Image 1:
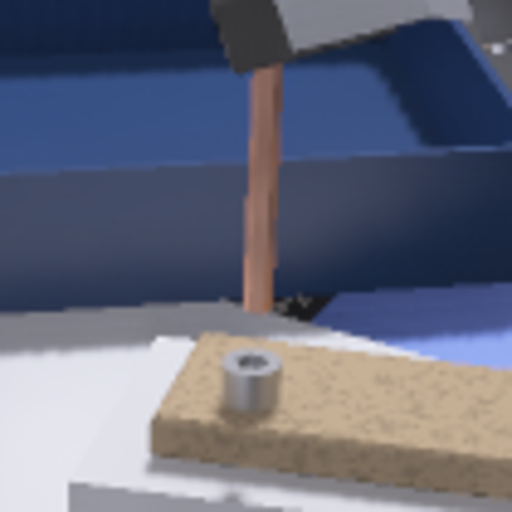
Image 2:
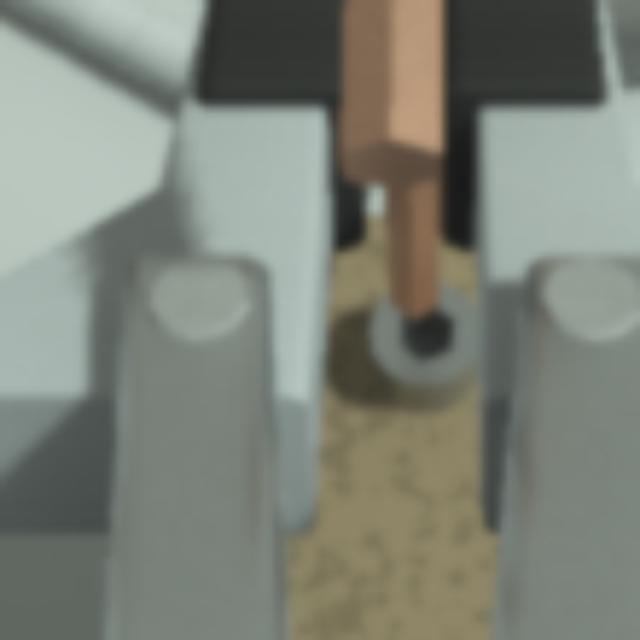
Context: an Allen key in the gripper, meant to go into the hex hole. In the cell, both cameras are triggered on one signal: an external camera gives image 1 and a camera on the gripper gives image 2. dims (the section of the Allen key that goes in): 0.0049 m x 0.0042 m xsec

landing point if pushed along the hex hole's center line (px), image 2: [415, 341]
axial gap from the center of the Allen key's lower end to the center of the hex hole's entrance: 10 mm
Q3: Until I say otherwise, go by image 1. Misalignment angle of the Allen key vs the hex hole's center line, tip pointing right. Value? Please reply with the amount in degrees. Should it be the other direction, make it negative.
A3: -1
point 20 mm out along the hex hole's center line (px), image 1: [253, 252]
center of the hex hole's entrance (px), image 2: [426, 332]
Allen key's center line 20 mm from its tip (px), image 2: [412, 190]
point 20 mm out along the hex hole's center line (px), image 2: [425, 233]
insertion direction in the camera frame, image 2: [0.00, 0.57, 0.82]
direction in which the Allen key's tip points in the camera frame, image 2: [0.00, 0.55, 0.84]
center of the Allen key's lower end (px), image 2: [414, 293]
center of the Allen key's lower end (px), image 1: [257, 309]
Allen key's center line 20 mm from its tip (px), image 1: [262, 198]
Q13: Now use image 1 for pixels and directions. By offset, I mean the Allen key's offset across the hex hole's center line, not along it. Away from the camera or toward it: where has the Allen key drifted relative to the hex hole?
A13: Toward it
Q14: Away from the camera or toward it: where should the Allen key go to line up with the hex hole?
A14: Away from it
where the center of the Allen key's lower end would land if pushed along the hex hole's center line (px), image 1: [256, 364]
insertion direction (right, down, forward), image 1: [-0.05, 0.89, 0.46]
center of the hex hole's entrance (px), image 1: [252, 361]
